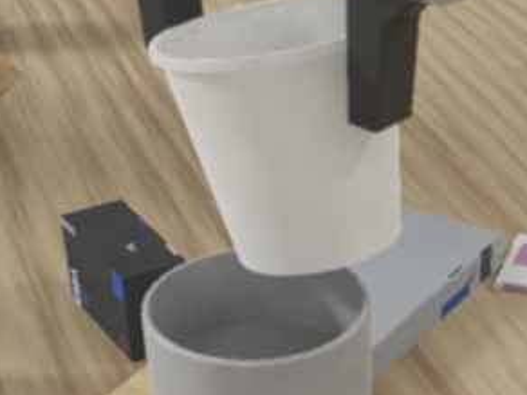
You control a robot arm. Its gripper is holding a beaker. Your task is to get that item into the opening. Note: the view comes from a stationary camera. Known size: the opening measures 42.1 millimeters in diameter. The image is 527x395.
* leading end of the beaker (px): [320, 242]
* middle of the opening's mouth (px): [257, 301]
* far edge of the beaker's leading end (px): [319, 215]
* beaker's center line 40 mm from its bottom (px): [280, 48]
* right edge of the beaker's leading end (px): [399, 227]
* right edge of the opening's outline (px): [363, 297]
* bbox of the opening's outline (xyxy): [148, 249, 363, 360]
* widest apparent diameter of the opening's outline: 216 px
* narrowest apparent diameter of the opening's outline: 111 px
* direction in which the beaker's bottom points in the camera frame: [0.14, 0.87, 0.47]
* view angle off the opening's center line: 59°
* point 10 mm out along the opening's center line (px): [254, 256]
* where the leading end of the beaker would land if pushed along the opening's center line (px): [320, 258]
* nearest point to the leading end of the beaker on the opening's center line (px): [255, 285]

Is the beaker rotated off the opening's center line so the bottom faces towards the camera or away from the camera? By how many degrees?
towards, 9°

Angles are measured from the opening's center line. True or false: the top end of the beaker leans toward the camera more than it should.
False

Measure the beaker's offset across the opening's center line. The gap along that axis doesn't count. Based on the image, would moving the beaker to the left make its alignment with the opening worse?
No

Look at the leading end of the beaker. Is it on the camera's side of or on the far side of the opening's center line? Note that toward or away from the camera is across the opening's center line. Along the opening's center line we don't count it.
far side

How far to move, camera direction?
16 mm toward the camera.

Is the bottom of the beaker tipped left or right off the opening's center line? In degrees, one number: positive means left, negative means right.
-9

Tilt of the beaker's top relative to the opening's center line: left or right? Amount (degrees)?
left, 9°
